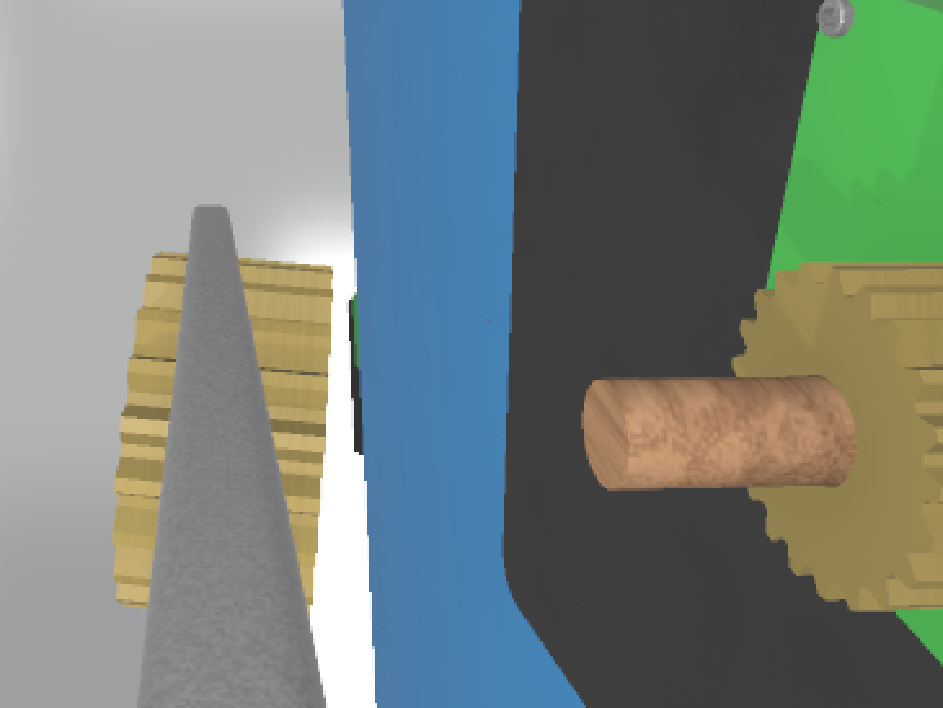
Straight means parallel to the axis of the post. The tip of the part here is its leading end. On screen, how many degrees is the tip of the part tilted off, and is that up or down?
7°, down

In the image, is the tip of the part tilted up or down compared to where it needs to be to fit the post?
down

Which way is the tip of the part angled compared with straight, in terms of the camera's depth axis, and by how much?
Toward the camera, 8°

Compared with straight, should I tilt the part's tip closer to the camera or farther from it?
Farther from the camera.

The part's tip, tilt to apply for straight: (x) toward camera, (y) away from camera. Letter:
y
